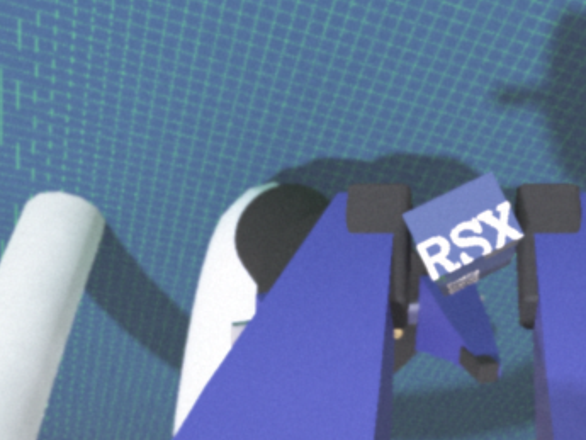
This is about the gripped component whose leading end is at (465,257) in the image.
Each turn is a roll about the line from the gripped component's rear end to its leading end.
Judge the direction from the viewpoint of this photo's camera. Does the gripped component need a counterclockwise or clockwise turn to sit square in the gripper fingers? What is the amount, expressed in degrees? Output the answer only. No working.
clockwise, 26°
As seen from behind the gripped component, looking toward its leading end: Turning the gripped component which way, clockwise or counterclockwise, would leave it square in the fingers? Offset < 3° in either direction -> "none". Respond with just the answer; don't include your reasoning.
clockwise
